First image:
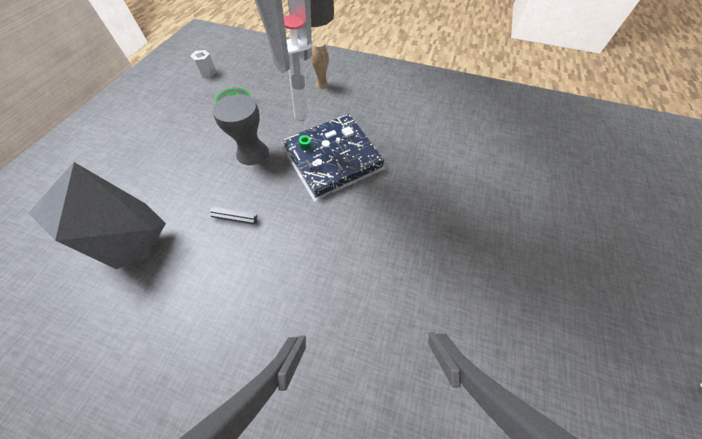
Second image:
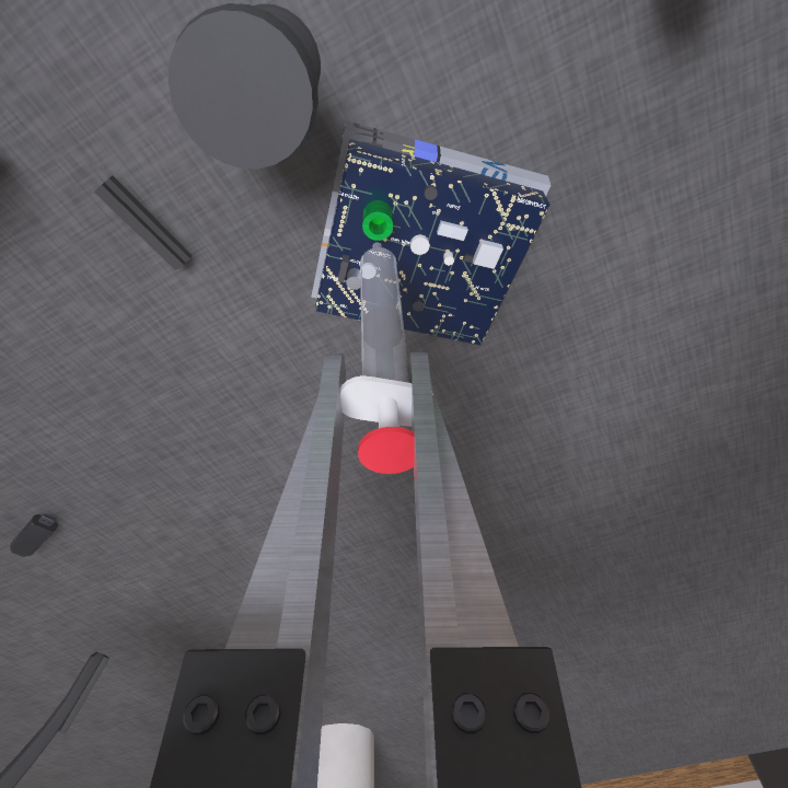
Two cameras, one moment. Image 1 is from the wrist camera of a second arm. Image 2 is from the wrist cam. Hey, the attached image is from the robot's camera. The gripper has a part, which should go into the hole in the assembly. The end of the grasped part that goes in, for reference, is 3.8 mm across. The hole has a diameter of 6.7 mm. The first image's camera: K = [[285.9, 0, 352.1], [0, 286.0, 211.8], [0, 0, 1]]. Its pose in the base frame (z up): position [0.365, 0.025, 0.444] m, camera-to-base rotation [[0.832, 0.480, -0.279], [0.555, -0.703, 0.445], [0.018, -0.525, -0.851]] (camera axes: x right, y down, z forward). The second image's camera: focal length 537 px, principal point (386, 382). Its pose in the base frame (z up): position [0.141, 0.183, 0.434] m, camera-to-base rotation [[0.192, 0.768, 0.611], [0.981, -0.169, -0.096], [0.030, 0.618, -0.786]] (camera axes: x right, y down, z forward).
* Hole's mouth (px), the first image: (304, 139)
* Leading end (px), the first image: (301, 125)
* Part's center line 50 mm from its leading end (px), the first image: (297, 77)
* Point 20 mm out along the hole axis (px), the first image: (302, 124)
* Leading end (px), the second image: (377, 246)
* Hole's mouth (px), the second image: (377, 226)
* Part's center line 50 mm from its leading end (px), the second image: (383, 337)
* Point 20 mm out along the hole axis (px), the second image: (377, 254)
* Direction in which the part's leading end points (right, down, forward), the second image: [-0.04, -0.68, 0.73]
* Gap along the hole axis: 17.2 mm
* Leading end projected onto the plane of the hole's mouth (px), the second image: (377, 222)
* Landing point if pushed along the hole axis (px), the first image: (303, 138)
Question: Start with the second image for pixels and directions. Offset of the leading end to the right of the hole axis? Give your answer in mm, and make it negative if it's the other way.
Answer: -0.2
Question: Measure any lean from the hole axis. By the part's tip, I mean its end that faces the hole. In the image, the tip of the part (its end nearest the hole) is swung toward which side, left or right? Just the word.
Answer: left
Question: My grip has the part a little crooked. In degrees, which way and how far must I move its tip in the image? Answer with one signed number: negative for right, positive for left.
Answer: -2°
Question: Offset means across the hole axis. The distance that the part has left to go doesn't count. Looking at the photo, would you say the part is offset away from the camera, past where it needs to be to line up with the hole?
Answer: No
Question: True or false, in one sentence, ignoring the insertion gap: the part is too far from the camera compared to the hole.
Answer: False, it is not too far from the camera.
